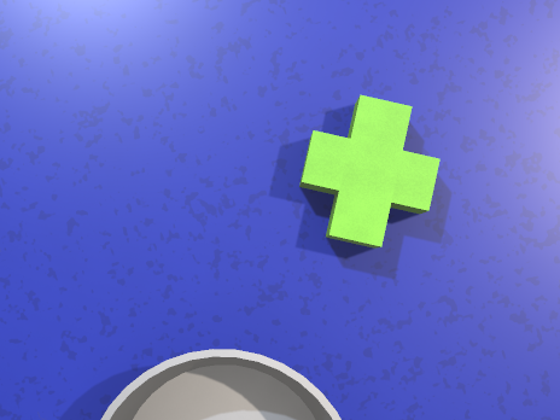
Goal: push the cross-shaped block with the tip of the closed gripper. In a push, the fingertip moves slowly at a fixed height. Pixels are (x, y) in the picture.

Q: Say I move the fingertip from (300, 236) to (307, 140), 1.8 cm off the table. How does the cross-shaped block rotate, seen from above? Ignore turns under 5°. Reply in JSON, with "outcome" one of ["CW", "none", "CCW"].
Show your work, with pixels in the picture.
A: In the picture, it goes mostly up.
The center of mass is at (367, 173).
The push's line passes left of the center of mass.
Pushing up, left of the center of mass, turns it clockwise.
Answer: {"outcome": "CW"}
